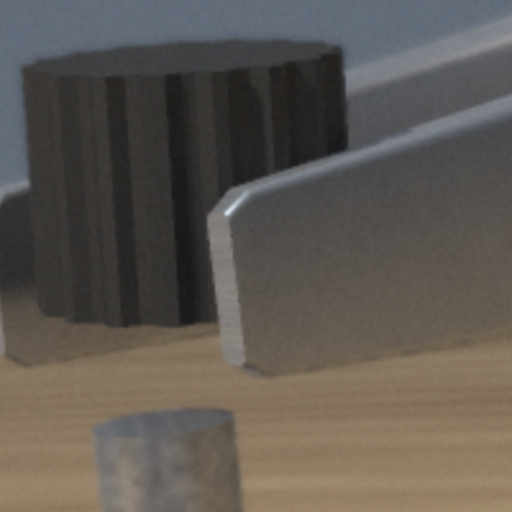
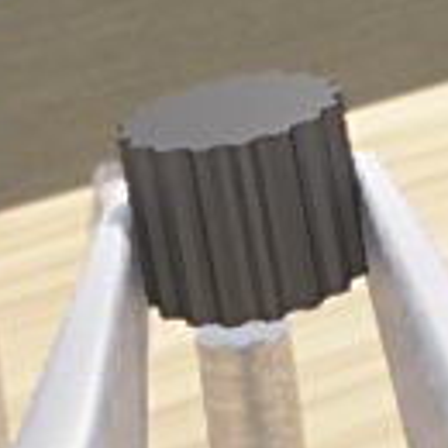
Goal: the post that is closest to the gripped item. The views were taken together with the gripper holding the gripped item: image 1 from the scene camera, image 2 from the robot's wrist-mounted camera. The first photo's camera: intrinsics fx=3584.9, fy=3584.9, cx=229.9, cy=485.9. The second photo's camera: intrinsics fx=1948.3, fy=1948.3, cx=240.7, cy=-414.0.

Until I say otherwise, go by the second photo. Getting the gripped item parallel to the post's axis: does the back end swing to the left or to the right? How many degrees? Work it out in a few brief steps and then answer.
Bottom at x=259, y=277
10 mm back along its center line: x=238, y=166
If it were straight, that would be at x=244, y=164
The difference has a component of 5.5 px to the left
At about 11.5 px/mm, that's 5.5 / 11.5 = 0.5 mm
Its back end leans asin(0.5 / 10) = 3° that way, so its bottom points to the right
Answer: right, 3°
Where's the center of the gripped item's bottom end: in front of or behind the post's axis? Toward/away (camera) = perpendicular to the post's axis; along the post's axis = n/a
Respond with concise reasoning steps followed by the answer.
The second photo: bottom at x=259, y=277, post at x=242, y=327
The first photo: bottom at x=197, y=298, post at x=163, y=422
Let g be the gap along the axis, d the offset away from the second photo's camera, and s the offset to the right in the second photo
s ≈ 2.1 mm
In the second photo it looks 3.8 mm out along the axis: 0.93 g + 0.37 d = 3.8
In the first photo it looks 3.0 mm across the axis (right is positive): -0.72 d - 0.69 s = 3.0
Solving: g = 6.5 mm, d = -6.2 mm
Answer: in front
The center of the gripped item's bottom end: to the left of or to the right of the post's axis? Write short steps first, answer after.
Bottom at x=259, y=277, post at x=242, y=327
Gap along the axis ≈ 6.5 mm
Pushed straight on, it lands at x=268, y=351
Its miss has a component of 23.2 px to the right
Scale that way ≈ 11.27 px/mm
Offset = 23.2 / 11.27 = 2.1 mm
Answer: right
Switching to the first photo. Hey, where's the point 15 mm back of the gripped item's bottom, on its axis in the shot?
x=182, y=58
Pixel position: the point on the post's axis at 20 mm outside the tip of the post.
x=127, y=96
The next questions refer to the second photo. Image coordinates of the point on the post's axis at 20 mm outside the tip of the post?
x=213, y=109
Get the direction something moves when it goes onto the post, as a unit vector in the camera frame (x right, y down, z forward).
[0.13, 0.99, 0.02]
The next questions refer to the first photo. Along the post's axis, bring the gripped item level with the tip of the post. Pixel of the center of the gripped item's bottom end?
x=208, y=401
